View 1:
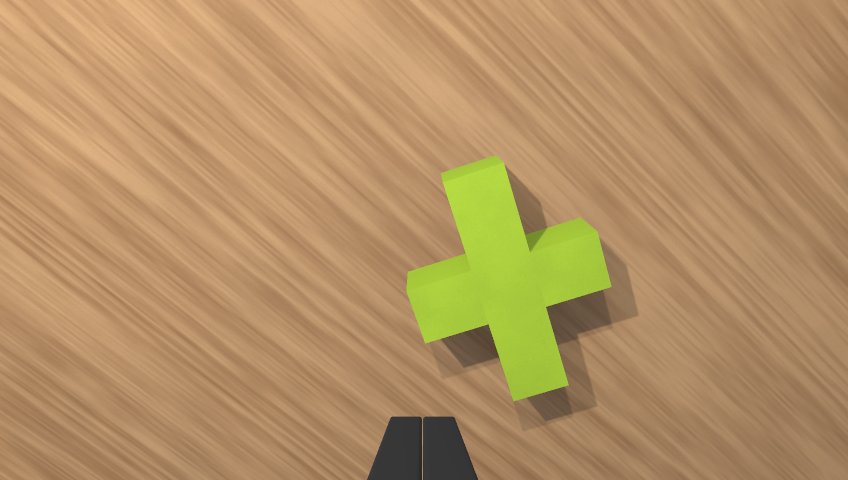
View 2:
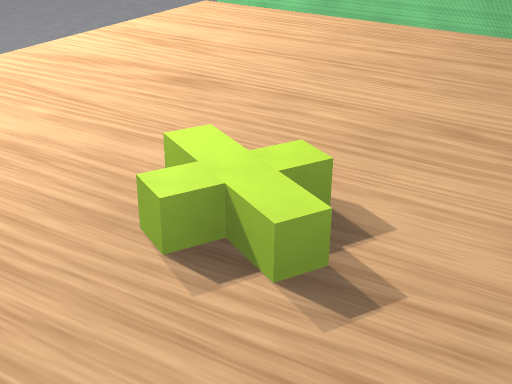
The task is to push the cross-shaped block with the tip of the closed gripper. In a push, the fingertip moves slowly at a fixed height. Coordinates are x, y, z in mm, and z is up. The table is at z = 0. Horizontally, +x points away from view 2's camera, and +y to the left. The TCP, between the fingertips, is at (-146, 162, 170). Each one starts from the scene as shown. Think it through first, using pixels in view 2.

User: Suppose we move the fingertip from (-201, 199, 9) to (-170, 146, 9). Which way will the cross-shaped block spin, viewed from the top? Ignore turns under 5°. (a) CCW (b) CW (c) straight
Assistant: Center of mass: (237, 192)
Path: (46, 250) to (180, 216)
The line of the push goes through the center of mass.
That leaves almost no lever to turn it.
Answer: c

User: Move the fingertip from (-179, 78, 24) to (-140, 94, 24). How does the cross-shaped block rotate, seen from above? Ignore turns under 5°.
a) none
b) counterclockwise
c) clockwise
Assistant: Center of mass: (237, 192)
Path: (329, 198) to (289, 162)
Looking along the push, its line passes 29 mm right of the center of mass.
Pushing on the right turns it counterclockwise.
Answer: b

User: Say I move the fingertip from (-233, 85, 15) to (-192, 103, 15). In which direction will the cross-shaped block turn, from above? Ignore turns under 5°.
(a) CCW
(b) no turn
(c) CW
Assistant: Center of mass: (237, 192)
Path: (323, 283) to (272, 229)
The line of the push goes through the center of mass.
That leaves almost no lever to turn it.
Answer: b
